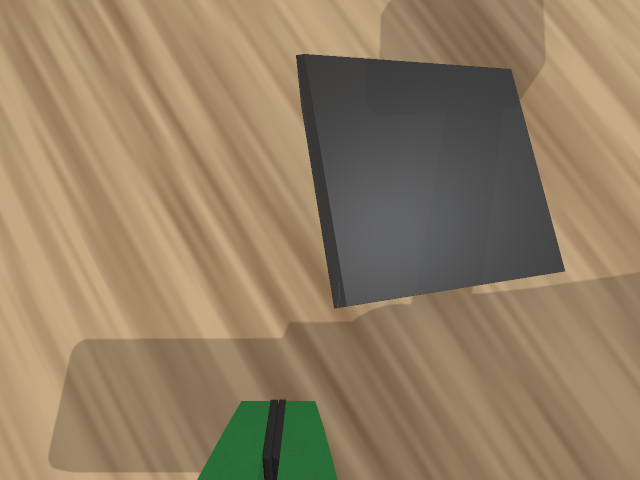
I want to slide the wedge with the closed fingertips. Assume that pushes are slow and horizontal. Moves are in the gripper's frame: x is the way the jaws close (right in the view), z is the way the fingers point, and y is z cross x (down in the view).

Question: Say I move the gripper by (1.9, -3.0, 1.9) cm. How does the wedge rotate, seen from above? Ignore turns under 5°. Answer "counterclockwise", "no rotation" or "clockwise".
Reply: no rotation
